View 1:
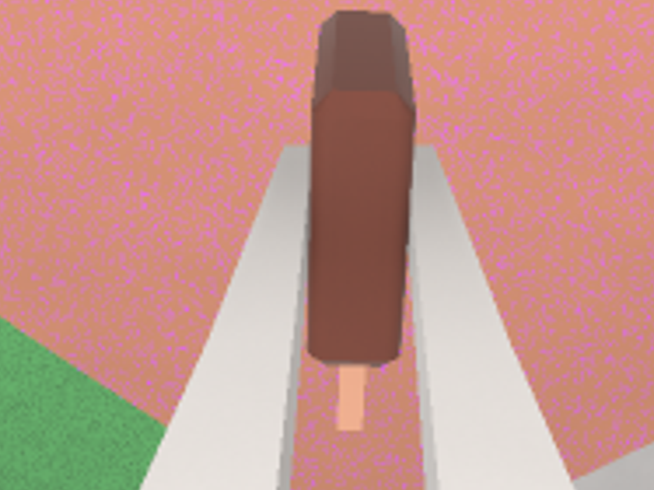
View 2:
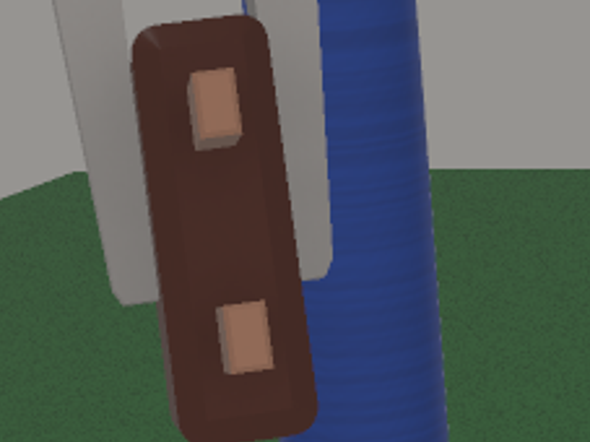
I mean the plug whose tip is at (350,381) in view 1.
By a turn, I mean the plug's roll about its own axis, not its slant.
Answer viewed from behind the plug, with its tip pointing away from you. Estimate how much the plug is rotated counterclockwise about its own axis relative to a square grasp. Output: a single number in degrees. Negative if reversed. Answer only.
0.0

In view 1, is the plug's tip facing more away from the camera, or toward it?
away
